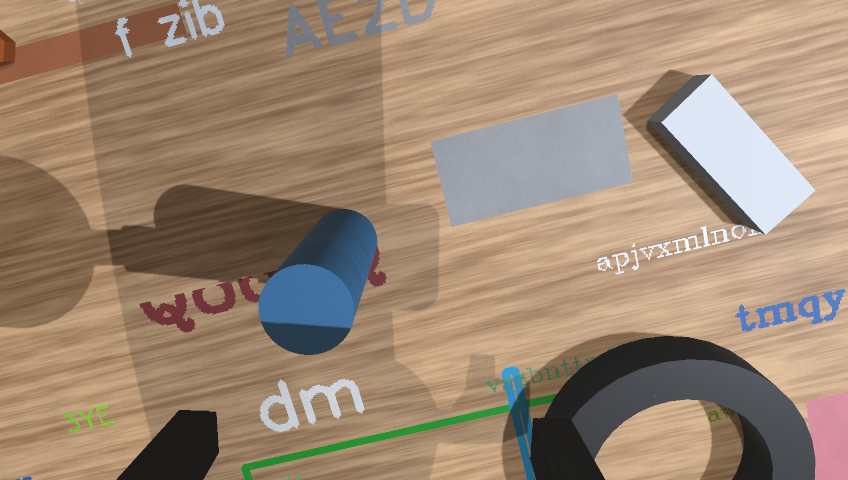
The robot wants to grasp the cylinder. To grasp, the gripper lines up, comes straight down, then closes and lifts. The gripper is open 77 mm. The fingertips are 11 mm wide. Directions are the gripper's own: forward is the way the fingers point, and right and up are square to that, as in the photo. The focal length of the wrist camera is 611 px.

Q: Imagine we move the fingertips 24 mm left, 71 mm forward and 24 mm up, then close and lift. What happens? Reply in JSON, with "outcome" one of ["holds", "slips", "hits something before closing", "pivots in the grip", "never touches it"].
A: {"outcome": "holds"}

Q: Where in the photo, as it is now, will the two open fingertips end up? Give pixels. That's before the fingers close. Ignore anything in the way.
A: [212, 260] and [433, 264]

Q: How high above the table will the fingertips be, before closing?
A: 42 mm
